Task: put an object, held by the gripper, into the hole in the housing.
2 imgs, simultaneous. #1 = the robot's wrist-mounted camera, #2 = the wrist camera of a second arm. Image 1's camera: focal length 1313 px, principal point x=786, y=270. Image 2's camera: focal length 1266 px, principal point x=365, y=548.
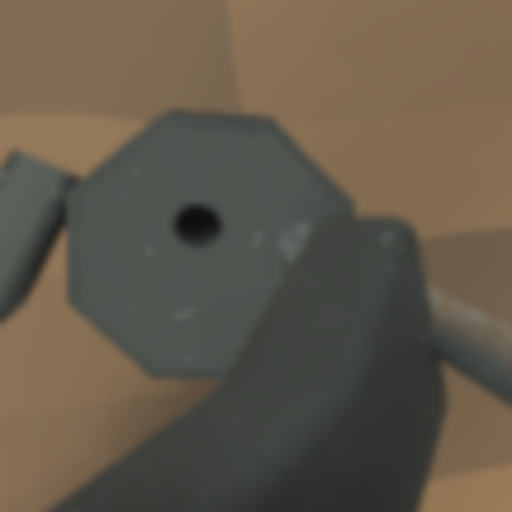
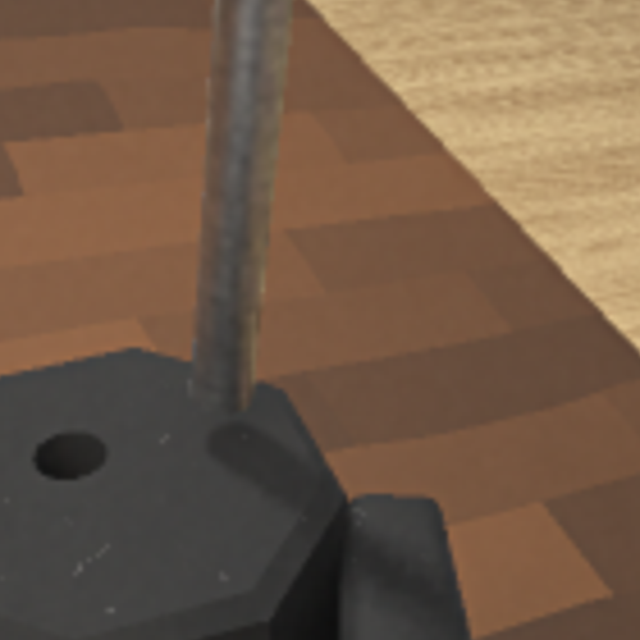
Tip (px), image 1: x=299, y=242
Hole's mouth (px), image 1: x=197, y=225
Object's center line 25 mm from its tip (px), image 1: x=336, y=264
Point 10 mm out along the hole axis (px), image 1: x=195, y=233
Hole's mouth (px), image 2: x=70, y=455
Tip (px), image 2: x=221, y=394
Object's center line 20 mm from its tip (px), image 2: x=239, y=174
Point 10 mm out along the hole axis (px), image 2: x=52, y=359
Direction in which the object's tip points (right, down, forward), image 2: [-0.14, 0.74, 0.66]
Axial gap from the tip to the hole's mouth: 0.0039 m
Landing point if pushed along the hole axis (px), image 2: x=224, y=430
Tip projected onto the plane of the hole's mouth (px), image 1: x=298, y=239
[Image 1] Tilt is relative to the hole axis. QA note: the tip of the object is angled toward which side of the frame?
Left
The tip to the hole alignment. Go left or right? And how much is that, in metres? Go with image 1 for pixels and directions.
0.0130 m left
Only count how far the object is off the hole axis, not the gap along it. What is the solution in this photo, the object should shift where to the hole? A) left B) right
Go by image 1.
A
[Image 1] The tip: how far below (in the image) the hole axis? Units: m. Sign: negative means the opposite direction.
0.0025
